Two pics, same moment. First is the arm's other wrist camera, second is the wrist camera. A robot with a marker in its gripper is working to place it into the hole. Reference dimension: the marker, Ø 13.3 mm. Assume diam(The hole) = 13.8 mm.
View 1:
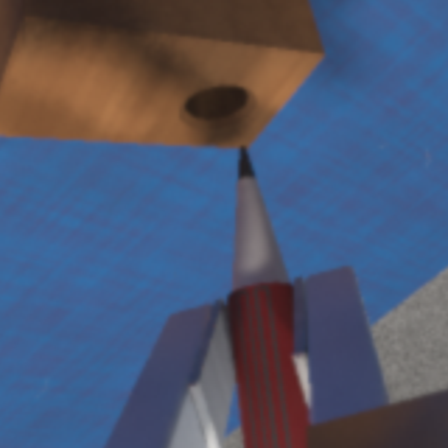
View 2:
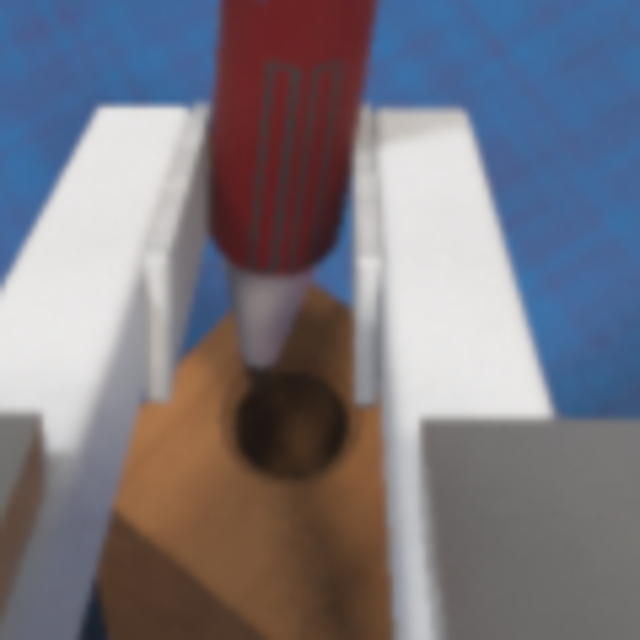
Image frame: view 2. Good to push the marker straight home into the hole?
No. Tilt the marker's tail end 5 deg to the left, pivoting on its leading end. Move the marker 3.9 mm to the right and 3.6 mm away from the viewer. Then slide it straight in.
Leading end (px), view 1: [242, 147]
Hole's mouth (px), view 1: [218, 108]
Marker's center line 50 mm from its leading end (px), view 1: [276, 402]
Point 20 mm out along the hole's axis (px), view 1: [236, 191]
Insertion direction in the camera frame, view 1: [-0.22, -0.87, 0.44]
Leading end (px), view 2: [255, 389]
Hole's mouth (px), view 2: [290, 416]
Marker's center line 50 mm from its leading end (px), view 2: [289, 83]
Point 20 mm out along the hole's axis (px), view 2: [288, 321]
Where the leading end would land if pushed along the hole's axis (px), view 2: [258, 447]
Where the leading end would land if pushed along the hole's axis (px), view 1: [230, 94]
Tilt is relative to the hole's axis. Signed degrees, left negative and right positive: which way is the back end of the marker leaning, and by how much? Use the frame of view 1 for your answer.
-5°
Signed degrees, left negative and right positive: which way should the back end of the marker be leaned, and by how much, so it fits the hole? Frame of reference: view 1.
+5°
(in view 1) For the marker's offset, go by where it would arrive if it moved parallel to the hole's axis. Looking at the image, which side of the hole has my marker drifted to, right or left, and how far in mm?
Right, 3.1 mm
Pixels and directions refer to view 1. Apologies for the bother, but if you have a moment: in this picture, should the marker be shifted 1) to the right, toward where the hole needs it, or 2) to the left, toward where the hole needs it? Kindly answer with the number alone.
2
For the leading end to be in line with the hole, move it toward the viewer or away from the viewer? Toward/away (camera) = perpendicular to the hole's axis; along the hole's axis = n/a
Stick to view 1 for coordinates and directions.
Away
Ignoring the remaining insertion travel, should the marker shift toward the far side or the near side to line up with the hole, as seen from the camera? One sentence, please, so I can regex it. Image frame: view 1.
It should shift toward the far side.
